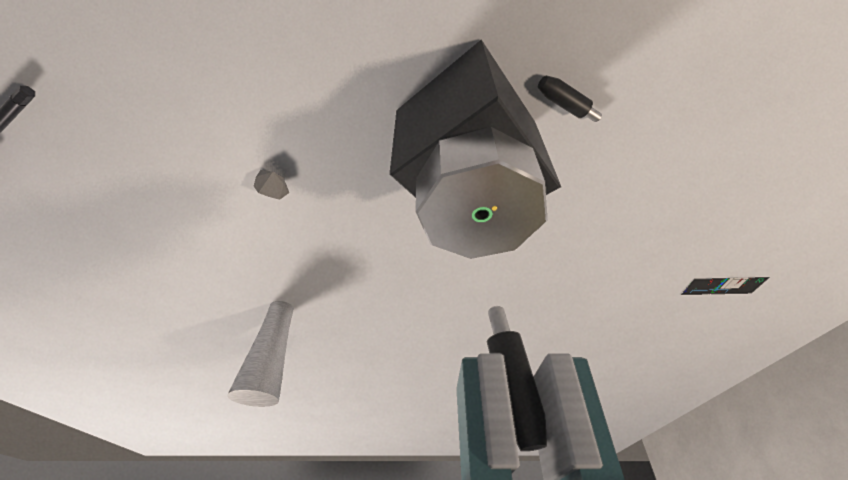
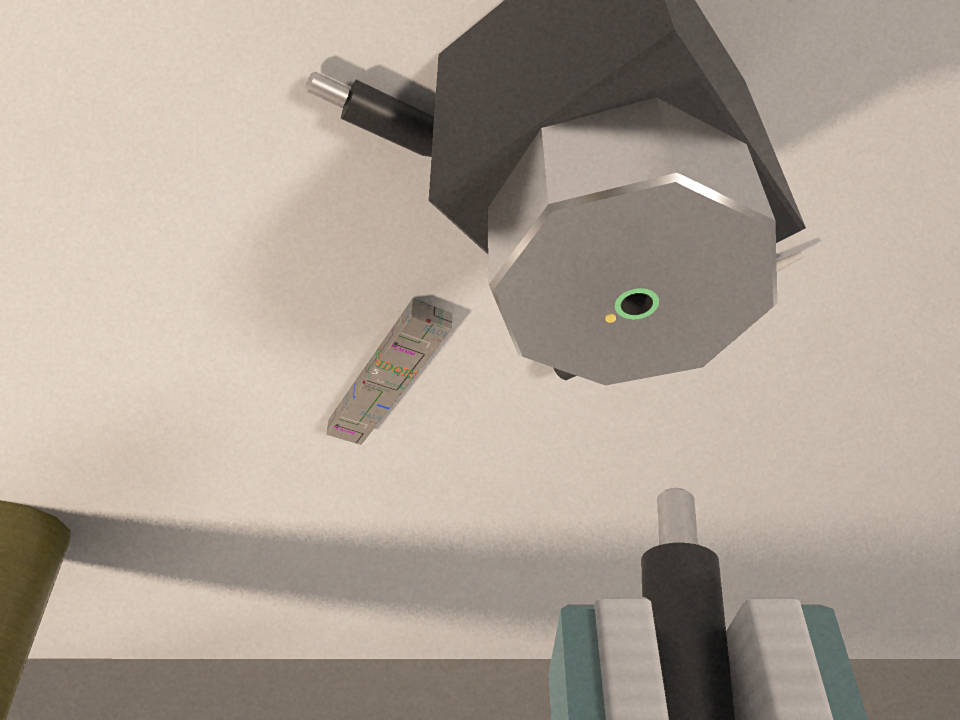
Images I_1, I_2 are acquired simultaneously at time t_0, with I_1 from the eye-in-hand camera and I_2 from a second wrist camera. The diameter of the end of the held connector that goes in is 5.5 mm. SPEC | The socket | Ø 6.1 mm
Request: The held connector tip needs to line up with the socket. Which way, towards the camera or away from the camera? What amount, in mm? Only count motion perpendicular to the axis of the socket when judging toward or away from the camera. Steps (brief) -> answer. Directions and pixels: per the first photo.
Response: The first photo: tip at (495, 308), socket at (482, 214)
The second photo: tip at (675, 494), socket at (636, 304)
Let g be the gap along the axis, d the offset away from the first photo's camera, and s the offset to the right in the first photo
s ≈ -0.5 mm
In the first photo it looks 31.7 mm out along the axis: 0.69 g + 0.72 d = 31.7
In the second photo it looks 29.5 mm out along the axis: 0.73 g - 0.68 d - 0.03 s = 29.5
Solving: g = 43.0 mm, d = 2.8 mm
Final answer: 2.8 mm towards

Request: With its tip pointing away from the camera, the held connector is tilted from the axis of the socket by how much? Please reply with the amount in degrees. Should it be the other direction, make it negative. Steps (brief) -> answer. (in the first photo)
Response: If it were straight, the held connector would be seen about 59° from end-on
It's seen about 61° from end-on
Its tail end leans 61 - 59 = 2° away from the camera, so its tip points towards the camera
Final answer: -2

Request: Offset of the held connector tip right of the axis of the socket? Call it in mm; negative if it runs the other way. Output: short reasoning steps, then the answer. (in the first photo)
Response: Tip at (495, 308), socket at (482, 214)
Gap along the axis ≈ 42.9 mm
Pushed straight in, it lands at (481, 219)
Its miss has a component of 1.1 px left
Scale that way ≈ 2.46 px/mm
Offset = 1.1 / 2.46 = 0.4 mm
Final answer: -0.4

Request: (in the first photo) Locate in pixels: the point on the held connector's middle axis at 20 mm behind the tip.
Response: (511, 367)

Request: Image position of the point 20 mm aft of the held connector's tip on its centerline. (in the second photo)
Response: (683, 622)

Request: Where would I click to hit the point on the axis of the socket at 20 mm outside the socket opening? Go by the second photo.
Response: (651, 386)

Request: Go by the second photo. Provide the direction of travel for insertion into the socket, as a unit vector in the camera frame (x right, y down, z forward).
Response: [0.00, -0.76, 0.64]

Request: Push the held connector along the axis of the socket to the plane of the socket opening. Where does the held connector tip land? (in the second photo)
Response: (638, 294)
